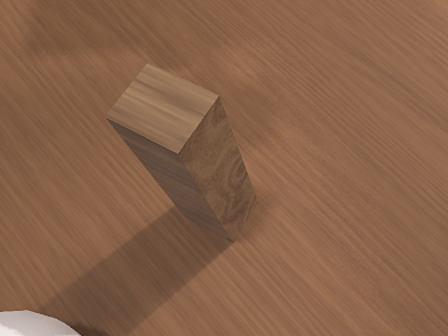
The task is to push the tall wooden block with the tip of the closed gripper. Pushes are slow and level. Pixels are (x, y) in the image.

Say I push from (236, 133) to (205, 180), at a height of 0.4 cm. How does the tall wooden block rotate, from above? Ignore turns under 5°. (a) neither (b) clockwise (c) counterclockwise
c
